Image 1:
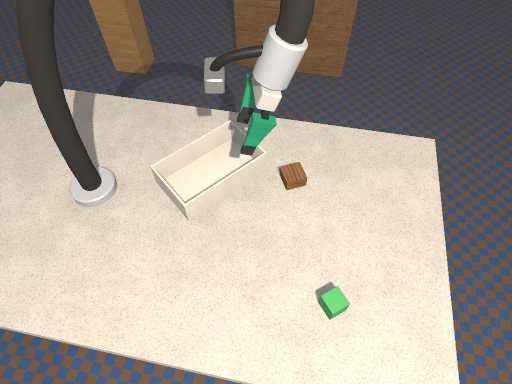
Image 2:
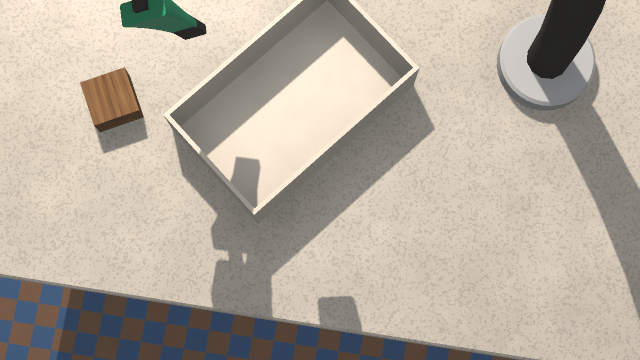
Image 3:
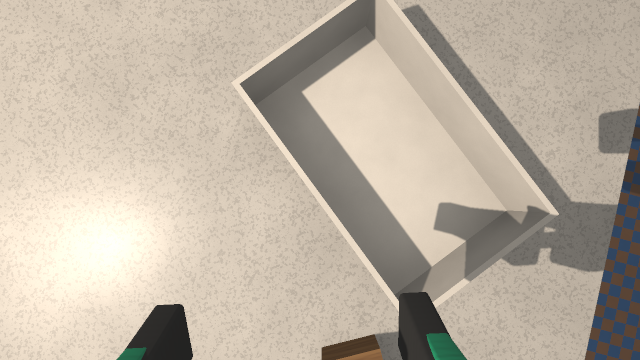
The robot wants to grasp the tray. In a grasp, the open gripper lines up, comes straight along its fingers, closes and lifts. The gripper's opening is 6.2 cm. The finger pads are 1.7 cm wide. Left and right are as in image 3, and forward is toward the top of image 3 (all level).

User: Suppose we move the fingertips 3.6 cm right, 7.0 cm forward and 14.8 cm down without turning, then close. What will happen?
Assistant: A finger hits the tray on the way in.

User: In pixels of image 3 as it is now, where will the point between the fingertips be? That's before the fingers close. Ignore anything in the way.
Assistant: (359, 156)

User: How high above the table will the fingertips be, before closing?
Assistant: 2.5 cm
